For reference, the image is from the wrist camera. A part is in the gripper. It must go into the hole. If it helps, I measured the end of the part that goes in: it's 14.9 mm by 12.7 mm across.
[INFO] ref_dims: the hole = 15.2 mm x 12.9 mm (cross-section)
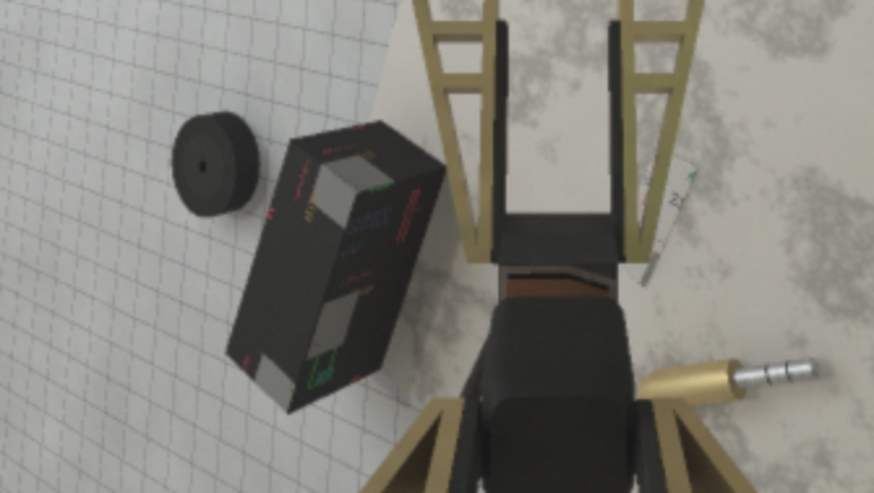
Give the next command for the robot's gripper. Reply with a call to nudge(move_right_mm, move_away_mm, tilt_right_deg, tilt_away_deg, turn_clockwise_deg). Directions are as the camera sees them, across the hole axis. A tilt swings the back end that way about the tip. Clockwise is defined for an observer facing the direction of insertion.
nudge(0.0, 0.0, 0, 0, 0)

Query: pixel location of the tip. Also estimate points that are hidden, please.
(558, 321)

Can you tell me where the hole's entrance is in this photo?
(558, 316)

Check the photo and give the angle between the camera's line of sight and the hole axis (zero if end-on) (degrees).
23°

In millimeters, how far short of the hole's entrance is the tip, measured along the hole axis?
2 mm

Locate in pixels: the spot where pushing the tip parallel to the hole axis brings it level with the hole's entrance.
(558, 316)
